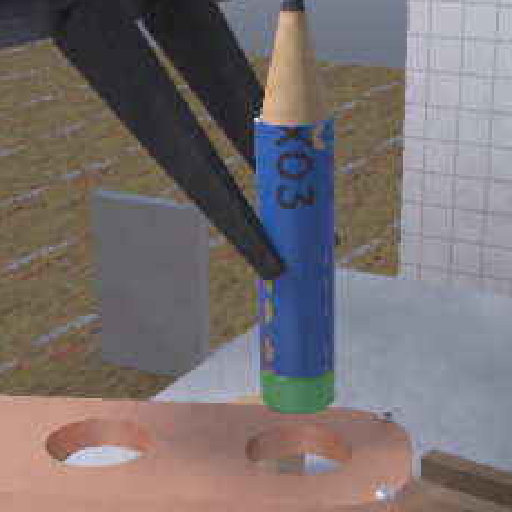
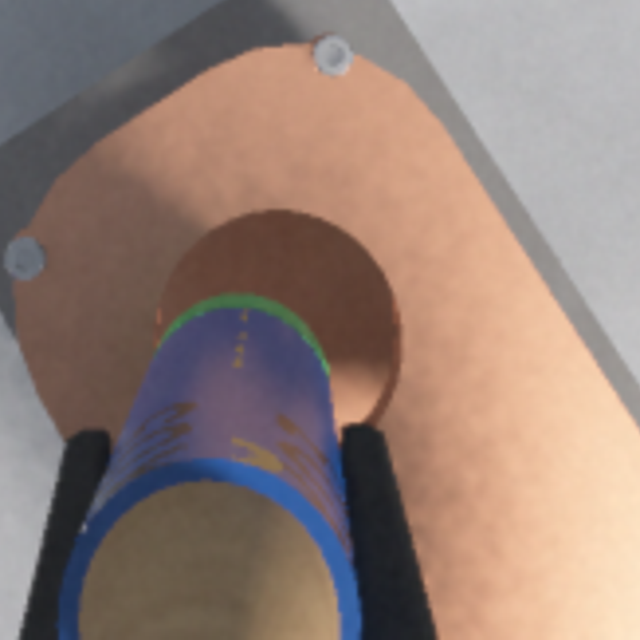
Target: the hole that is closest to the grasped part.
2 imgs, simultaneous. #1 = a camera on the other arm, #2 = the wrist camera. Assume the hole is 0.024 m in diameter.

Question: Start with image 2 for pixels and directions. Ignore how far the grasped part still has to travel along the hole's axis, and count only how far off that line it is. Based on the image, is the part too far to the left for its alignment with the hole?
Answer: Yes
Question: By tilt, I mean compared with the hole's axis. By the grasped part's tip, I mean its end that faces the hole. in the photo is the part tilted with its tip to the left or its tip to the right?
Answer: right
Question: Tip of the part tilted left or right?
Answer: Right
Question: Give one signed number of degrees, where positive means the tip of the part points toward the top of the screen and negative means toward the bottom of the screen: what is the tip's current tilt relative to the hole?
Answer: 2
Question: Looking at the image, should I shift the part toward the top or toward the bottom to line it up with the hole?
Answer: Shift it toward the top of the image.
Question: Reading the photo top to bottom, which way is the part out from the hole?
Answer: Toward the bottom
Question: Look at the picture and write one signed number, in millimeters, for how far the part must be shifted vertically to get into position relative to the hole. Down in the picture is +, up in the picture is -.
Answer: -2.8 mm
